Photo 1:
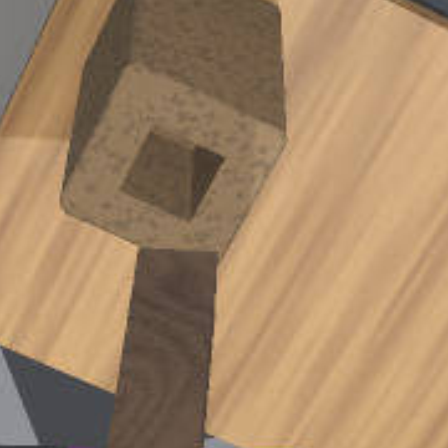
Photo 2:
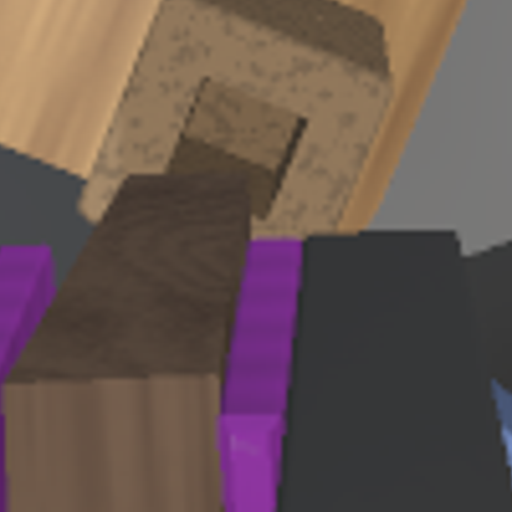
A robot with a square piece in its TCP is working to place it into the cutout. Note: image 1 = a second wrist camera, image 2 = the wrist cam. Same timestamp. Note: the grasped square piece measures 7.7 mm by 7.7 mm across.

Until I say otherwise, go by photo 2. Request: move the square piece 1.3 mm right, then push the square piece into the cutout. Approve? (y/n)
No. Tilt the square piece's rear end 3° toward the bottom of the picture, pivoting on its leading end. Twist it 24° clockwise, as seen from its rear end. Then make that move, and slide it straight in.

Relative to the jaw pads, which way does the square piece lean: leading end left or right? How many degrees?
left, 4°

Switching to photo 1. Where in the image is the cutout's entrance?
[171, 174]

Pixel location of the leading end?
[177, 283]

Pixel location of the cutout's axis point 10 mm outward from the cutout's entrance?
[168, 213]

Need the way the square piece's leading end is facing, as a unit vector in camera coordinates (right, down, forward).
[0.07, -0.60, 0.79]

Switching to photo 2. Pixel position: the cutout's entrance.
[235, 149]

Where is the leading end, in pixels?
[189, 233]

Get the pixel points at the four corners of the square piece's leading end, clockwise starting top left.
[126, 175], [248, 170], [253, 291], [130, 296]

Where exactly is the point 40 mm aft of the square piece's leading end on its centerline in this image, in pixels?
[137, 408]

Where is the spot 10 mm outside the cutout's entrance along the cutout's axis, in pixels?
[226, 175]

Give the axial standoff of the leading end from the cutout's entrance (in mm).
26.3 mm

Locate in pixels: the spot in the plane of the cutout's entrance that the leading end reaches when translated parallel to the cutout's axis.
[219, 154]

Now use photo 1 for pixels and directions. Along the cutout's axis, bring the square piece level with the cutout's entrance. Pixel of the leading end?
[183, 171]
